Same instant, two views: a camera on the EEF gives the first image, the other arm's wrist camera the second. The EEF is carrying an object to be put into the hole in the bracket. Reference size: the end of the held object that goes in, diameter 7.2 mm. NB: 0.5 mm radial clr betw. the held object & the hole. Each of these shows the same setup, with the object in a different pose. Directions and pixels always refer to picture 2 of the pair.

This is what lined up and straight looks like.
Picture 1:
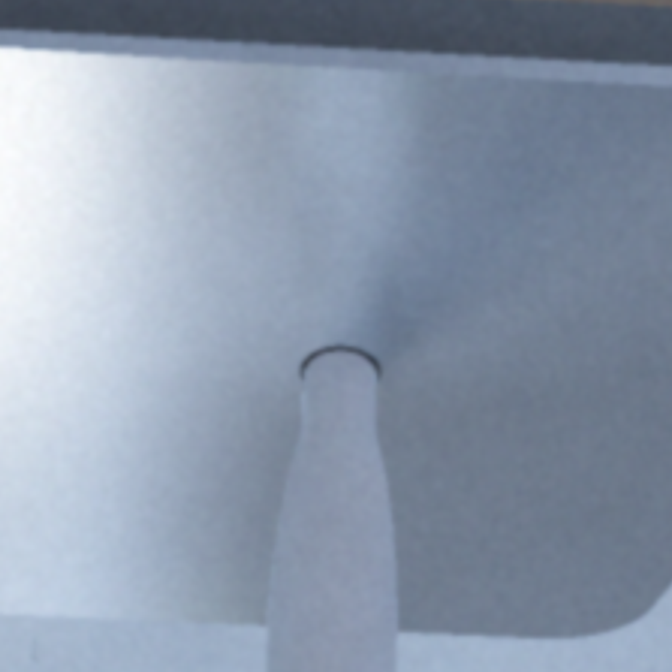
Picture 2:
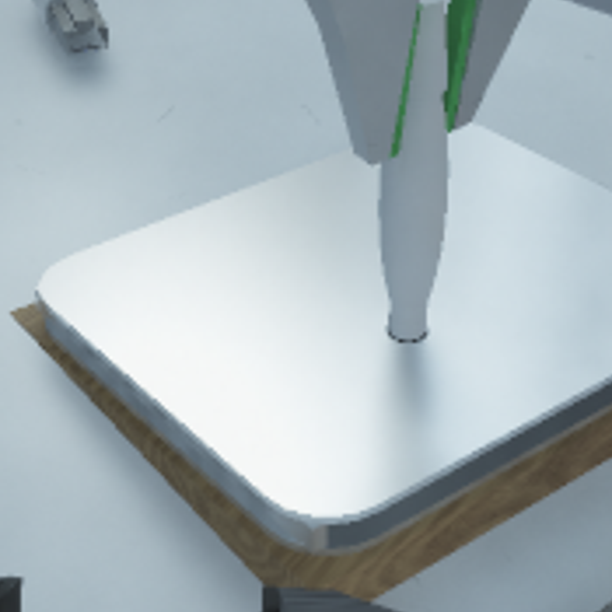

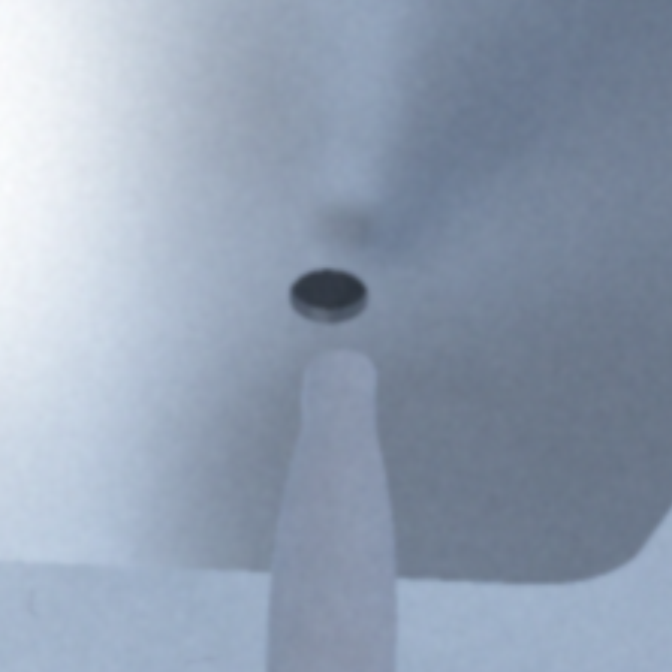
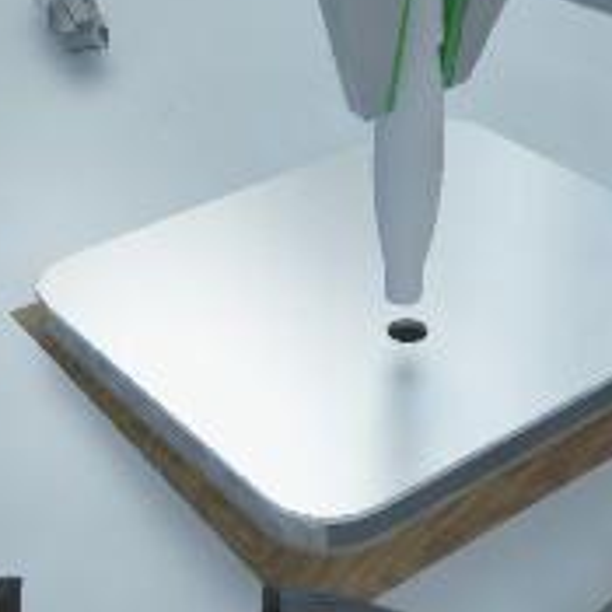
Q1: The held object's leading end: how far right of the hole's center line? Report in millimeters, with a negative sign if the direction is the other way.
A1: -1.1
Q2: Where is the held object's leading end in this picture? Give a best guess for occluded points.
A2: [403, 295]
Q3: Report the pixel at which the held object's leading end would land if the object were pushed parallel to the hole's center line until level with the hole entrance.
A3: [401, 333]

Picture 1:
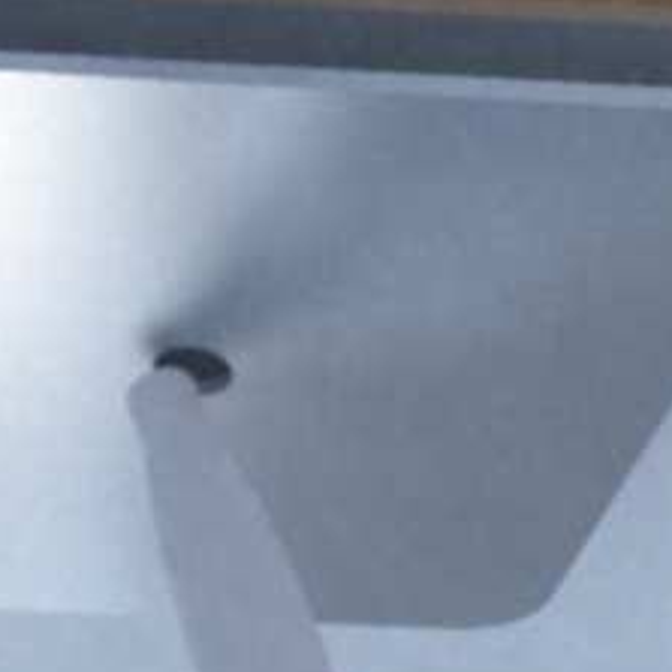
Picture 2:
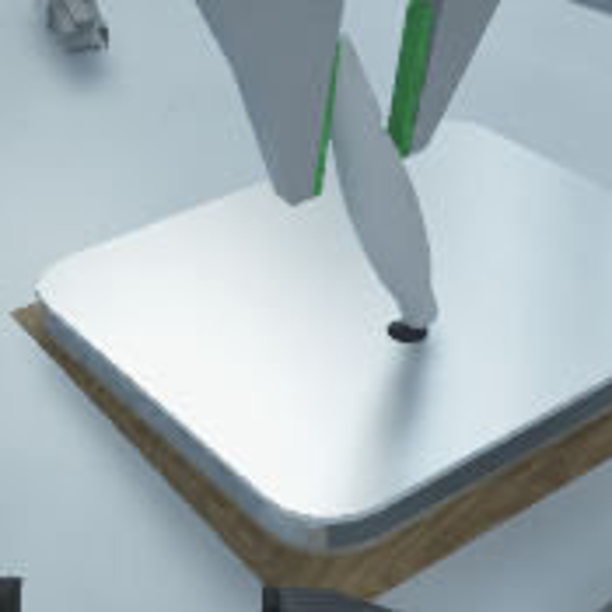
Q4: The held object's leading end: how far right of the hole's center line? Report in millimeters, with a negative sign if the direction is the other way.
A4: 2.5
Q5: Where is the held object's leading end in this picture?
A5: [421, 314]
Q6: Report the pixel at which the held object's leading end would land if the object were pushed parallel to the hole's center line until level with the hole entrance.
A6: [420, 325]

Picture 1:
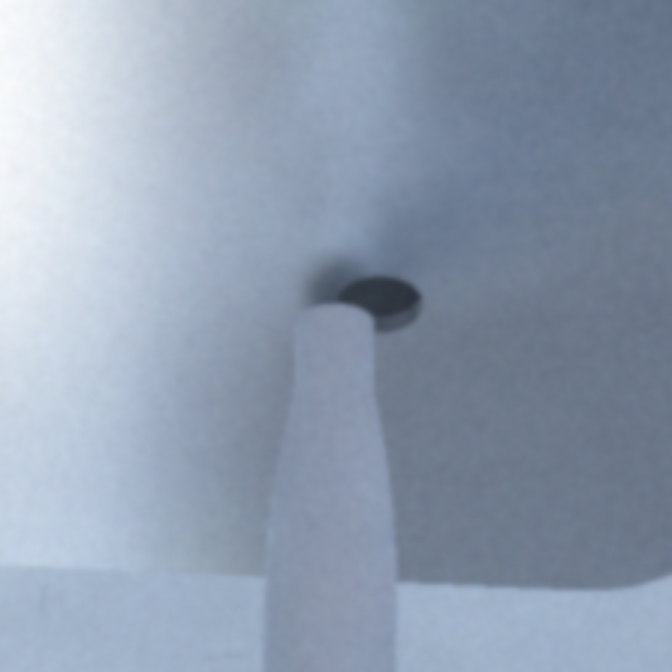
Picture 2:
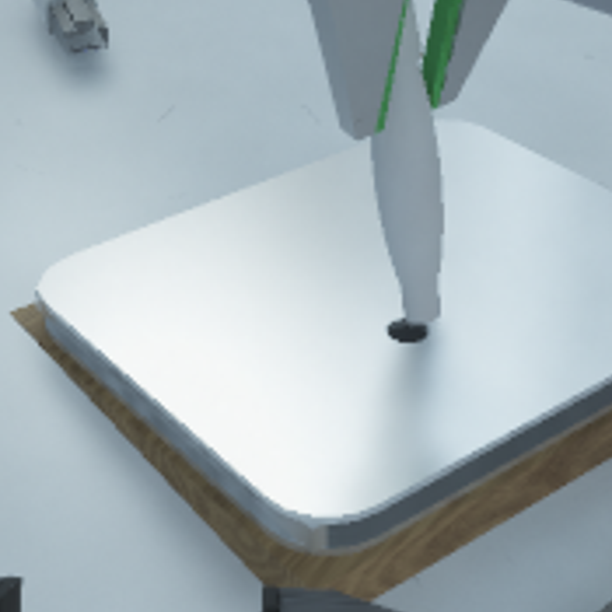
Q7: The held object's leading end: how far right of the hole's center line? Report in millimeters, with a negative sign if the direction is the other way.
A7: 2.8
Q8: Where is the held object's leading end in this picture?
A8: [422, 315]
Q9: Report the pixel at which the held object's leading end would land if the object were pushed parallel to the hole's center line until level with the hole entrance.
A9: [422, 322]

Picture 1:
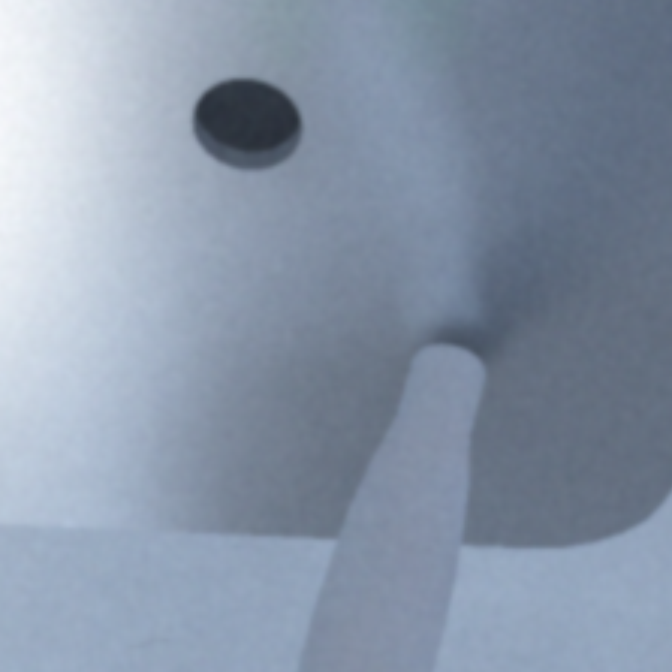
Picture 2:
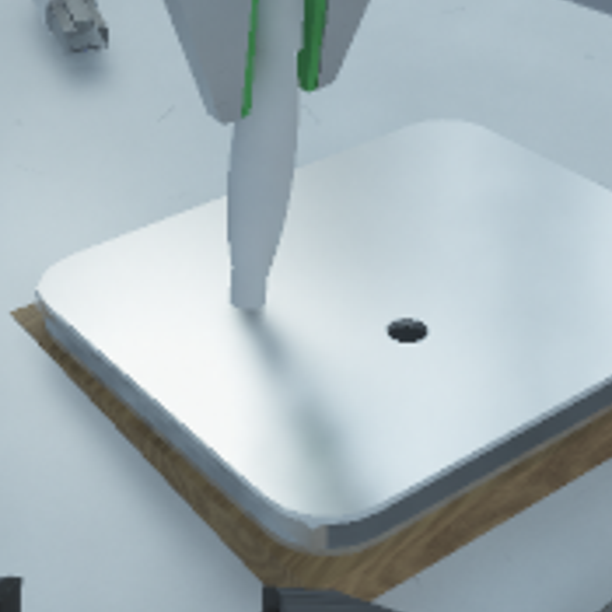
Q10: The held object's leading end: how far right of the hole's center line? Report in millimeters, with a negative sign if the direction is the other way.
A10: -31.1
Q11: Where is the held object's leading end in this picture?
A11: [246, 303]
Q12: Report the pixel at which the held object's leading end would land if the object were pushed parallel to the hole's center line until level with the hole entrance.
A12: [246, 307]
